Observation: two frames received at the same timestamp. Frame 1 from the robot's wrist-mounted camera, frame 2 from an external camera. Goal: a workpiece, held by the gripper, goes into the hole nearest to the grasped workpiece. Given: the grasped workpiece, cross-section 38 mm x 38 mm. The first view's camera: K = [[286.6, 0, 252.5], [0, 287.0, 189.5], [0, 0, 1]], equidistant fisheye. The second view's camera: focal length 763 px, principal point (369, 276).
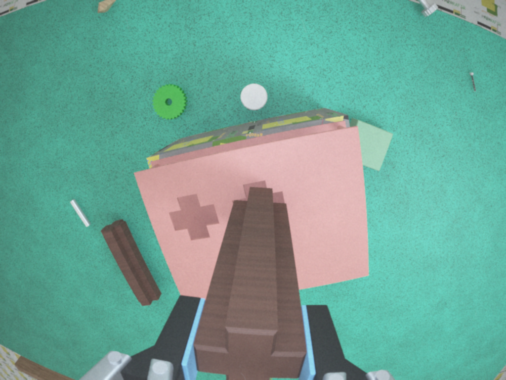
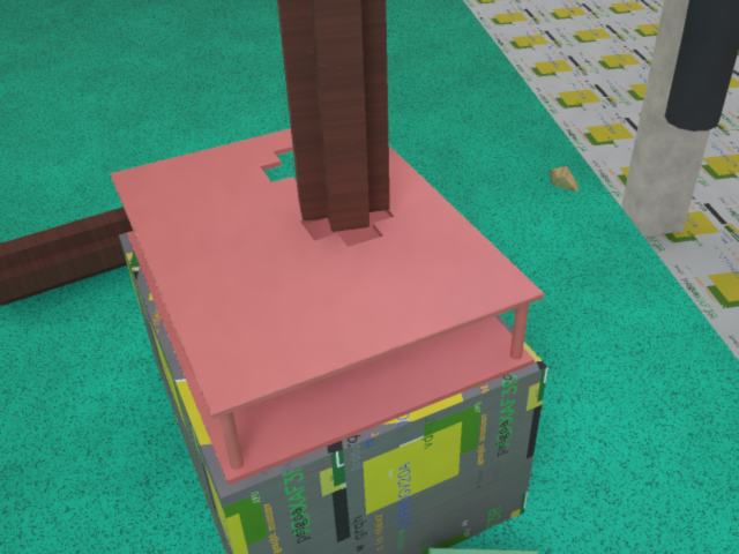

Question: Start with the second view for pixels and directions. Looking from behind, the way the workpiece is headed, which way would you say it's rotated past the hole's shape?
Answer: Clockwise.
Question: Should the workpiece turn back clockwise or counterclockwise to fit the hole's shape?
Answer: counterclockwise
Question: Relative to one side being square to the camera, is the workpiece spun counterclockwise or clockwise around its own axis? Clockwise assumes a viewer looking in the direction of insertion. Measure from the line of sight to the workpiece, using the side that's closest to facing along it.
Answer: Counterclockwise
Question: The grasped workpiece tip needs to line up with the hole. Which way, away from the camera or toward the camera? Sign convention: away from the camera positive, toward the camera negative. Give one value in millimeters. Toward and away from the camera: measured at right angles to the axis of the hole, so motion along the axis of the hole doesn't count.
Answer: 0.5
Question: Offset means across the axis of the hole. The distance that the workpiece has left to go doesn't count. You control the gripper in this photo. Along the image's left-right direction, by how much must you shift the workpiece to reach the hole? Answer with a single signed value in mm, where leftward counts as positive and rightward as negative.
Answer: -1.2 mm
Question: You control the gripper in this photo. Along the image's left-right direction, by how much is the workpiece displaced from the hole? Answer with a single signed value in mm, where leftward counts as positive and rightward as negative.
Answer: +1.2 mm
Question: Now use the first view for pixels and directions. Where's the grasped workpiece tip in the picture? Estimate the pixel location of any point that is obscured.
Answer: (259, 211)
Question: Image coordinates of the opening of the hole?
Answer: (259, 206)
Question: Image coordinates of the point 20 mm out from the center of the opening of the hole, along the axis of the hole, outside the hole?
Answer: (258, 217)
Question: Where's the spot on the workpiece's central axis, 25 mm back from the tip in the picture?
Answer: (258, 226)
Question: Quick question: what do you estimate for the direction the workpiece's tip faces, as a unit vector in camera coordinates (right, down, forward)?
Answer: [0.05, -0.34, 0.94]
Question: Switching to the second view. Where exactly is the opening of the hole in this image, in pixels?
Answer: (347, 218)
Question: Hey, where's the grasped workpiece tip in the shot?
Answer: (343, 206)
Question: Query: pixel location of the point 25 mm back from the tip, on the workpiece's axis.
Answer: (340, 156)
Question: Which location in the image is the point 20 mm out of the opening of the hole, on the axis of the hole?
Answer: (344, 180)
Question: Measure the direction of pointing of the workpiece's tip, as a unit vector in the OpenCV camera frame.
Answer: [0.03, 0.78, 0.63]
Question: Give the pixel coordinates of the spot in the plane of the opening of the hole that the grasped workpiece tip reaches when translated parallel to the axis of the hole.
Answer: (344, 219)
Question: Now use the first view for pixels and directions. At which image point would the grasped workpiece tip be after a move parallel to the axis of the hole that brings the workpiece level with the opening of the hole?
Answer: (259, 207)
